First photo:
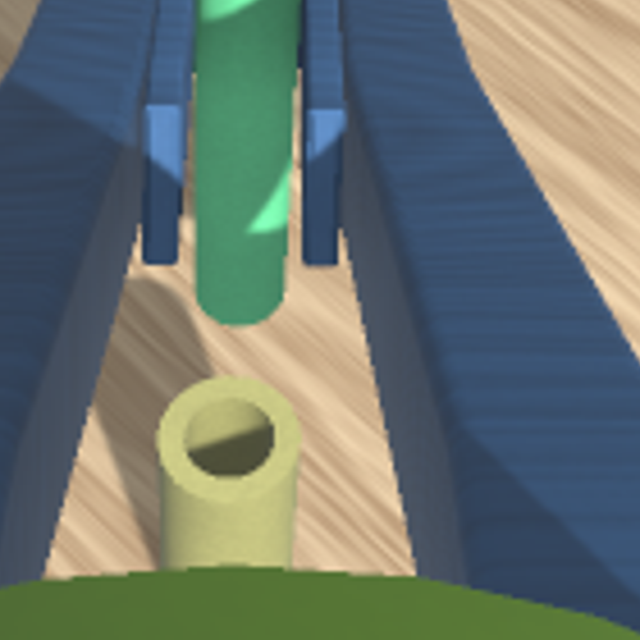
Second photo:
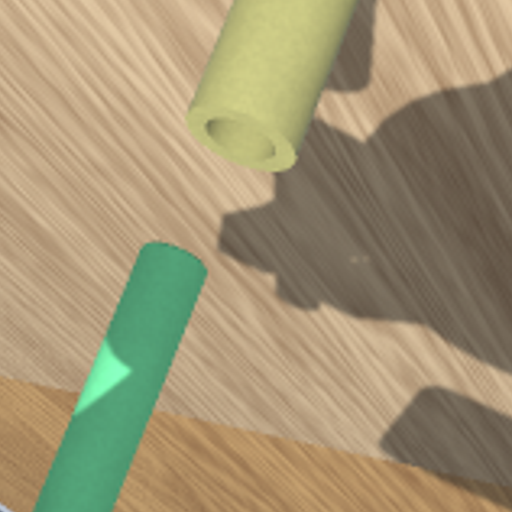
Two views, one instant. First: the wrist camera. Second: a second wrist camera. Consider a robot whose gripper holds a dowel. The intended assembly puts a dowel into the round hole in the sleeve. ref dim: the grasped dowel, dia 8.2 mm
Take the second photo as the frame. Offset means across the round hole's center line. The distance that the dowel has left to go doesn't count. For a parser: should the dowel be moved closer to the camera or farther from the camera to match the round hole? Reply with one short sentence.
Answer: It should be moved closer to the camera.
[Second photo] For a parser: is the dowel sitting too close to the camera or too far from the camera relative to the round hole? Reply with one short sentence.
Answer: It is too far from the camera.
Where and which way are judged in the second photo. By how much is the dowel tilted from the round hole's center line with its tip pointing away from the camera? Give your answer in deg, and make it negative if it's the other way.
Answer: 0
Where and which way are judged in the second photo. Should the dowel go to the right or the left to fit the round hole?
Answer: It should go to the right.
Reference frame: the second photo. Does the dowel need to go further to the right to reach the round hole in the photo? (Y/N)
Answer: Y
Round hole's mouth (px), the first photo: [229, 437]
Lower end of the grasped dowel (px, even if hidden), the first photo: [239, 290]
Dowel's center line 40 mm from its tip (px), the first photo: [247, 12]
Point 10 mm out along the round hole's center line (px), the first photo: [230, 382]
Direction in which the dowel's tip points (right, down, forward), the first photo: [-0.11, 0.65, 0.75]
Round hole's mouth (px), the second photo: [240, 139]
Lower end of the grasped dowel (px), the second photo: [175, 257]
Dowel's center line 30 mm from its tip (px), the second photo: [78, 495]
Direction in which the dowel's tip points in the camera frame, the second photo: [0.35, -0.92, 0.19]
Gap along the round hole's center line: 13.1 mm
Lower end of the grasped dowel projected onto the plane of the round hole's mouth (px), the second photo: [216, 158]
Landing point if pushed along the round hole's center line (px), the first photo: [237, 365]
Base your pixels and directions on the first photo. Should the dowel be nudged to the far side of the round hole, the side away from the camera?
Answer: No
